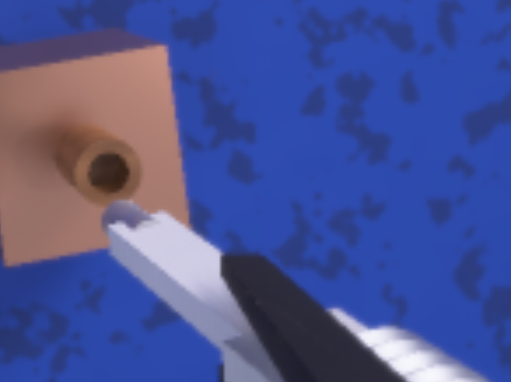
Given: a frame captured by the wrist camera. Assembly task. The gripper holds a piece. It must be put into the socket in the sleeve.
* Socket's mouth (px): (108, 173)
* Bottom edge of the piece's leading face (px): (118, 239)
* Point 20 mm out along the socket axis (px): (157, 210)
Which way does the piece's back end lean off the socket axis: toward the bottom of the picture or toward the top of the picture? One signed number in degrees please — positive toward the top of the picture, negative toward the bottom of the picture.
-5
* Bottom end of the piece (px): (119, 219)
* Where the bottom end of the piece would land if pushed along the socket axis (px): (92, 195)
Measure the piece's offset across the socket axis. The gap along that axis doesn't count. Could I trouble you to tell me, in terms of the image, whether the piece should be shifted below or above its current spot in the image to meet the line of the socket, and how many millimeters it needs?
Above, 3.2 mm
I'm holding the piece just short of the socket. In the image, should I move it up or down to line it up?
up
